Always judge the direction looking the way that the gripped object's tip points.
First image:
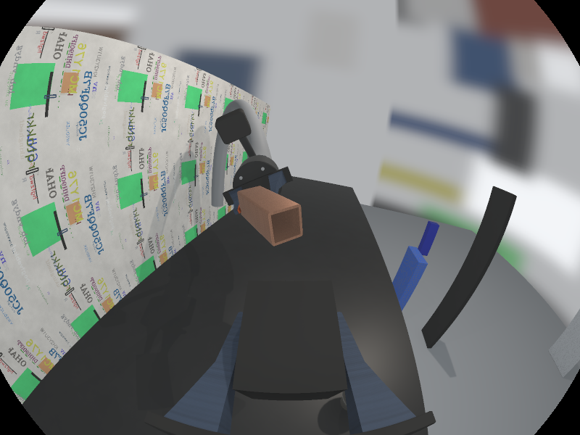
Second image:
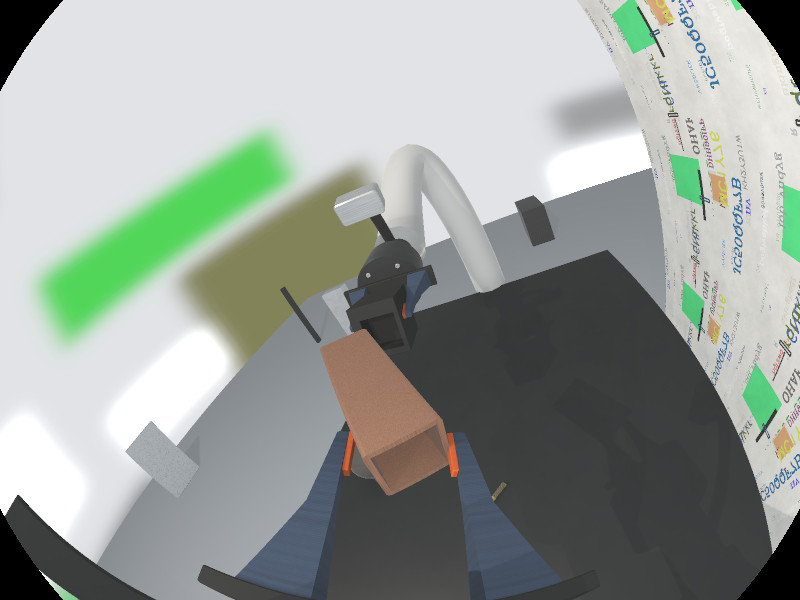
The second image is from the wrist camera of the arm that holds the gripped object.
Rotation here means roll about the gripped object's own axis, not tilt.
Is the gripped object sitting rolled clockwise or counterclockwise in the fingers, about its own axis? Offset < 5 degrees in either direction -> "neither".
Counterclockwise
